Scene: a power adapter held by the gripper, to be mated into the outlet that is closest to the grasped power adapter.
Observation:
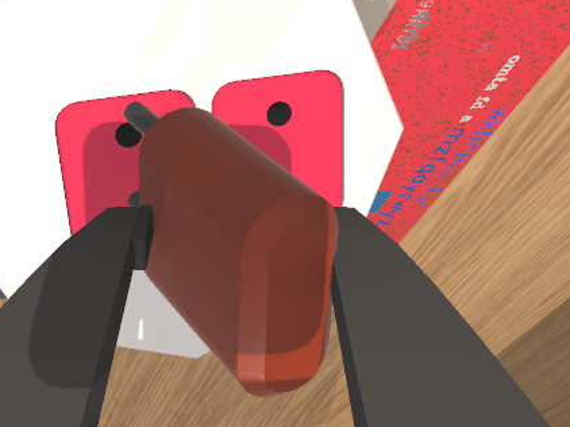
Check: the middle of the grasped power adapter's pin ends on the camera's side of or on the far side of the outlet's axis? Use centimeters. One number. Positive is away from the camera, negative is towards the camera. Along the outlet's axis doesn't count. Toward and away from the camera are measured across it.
-0.73

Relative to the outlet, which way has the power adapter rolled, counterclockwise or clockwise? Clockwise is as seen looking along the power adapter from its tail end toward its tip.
clockwise

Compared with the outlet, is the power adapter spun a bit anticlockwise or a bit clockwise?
clockwise

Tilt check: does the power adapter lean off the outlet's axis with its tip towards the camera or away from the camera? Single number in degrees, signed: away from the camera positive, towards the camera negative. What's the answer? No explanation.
-7

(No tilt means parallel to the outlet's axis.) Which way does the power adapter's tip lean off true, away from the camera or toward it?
Toward

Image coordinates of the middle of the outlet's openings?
x=133, y=177

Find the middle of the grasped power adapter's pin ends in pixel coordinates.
x=135, y=156

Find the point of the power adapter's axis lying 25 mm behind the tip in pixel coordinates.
x=192, y=210

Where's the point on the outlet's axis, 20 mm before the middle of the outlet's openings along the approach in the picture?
x=149, y=219

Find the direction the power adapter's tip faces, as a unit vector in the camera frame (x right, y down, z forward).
[-0.49, -0.45, 0.75]

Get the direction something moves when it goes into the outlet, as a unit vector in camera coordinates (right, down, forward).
[-0.25, -0.44, 0.86]

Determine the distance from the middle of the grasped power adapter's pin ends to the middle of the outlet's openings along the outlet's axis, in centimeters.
0.69

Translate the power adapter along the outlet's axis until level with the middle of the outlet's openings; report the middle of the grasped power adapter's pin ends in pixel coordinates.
x=130, y=143

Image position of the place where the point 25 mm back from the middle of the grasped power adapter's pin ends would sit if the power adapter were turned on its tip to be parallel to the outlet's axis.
x=156, y=209
